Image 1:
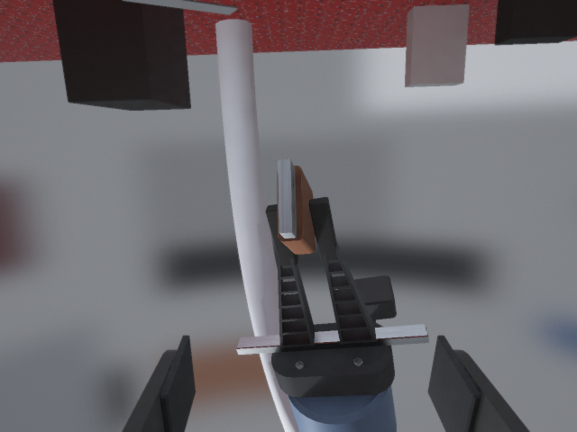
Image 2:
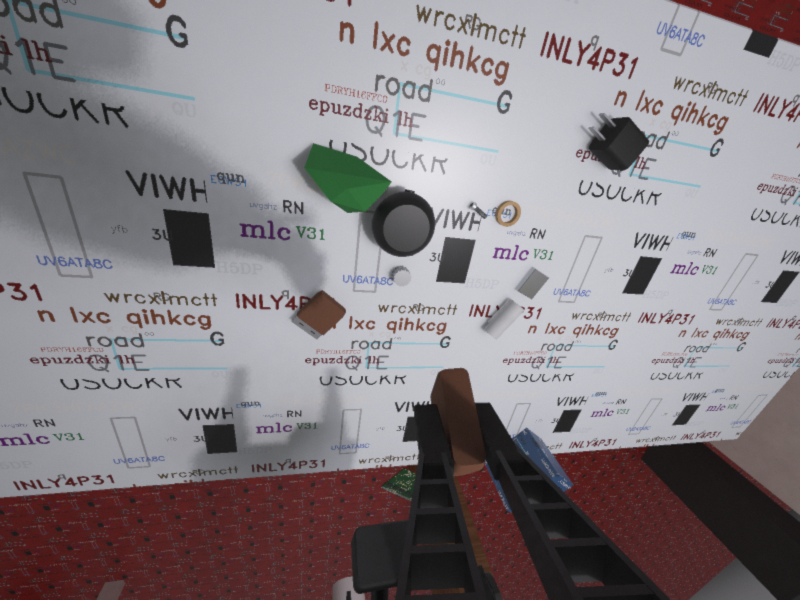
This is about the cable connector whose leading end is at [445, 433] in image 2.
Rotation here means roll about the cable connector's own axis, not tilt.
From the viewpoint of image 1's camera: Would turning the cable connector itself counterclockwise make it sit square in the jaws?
Yes
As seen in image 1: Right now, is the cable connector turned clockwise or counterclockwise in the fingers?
Clockwise
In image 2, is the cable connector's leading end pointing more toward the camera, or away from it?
Away
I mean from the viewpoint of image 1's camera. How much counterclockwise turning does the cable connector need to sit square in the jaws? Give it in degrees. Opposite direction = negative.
3
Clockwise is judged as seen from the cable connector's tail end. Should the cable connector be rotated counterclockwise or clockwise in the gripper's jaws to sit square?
Clockwise
